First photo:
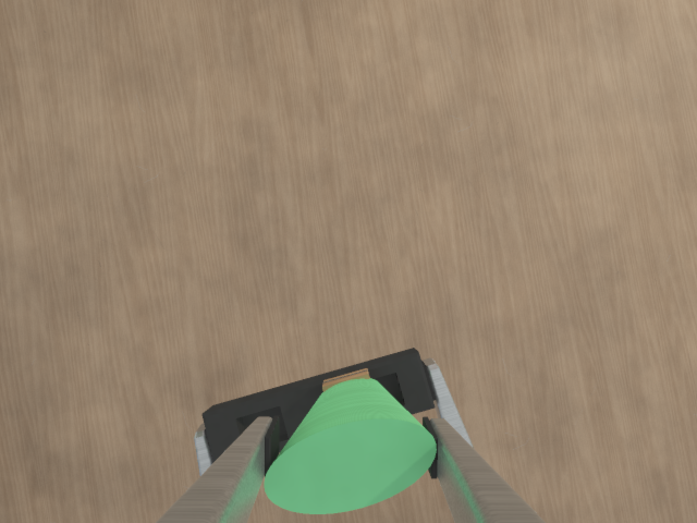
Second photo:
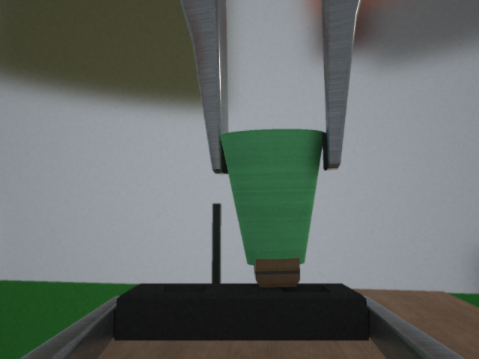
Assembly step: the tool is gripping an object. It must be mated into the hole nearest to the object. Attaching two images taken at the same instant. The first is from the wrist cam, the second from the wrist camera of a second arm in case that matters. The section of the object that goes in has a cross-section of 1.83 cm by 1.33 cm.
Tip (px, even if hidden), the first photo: (349, 387)
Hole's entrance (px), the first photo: (378, 395)
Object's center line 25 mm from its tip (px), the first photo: (349, 409)
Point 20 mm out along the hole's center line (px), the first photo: (382, 407)
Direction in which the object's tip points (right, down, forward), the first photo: [0.00, -0.03, 1.00]
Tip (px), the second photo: (276, 283)
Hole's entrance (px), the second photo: (303, 288)
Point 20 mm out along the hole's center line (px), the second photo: (302, 239)
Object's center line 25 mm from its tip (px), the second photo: (274, 225)
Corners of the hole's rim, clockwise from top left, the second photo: (278, 285), (322, 285), (331, 292), (283, 292)
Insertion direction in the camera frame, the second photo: [0.00, 0.99, -0.15]
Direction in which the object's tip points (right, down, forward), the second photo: [0.02, 1.00, -0.05]
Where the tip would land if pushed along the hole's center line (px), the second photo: (276, 285)
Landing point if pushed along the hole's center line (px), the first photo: (349, 387)

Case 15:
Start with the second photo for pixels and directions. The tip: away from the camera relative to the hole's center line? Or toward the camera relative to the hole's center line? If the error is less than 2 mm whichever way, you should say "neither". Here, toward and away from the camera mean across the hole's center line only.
Away

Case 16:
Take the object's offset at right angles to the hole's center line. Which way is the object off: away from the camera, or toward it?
away

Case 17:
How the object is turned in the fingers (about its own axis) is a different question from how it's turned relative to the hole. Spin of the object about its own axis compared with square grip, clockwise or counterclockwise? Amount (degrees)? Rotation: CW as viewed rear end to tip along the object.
Counterclockwise, 16°

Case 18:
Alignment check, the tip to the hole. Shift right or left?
Right

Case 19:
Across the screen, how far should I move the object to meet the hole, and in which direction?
11.4 mm to the right

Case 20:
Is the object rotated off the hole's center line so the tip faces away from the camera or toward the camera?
Away

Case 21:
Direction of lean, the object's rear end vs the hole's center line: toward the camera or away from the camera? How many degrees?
Toward, 6°
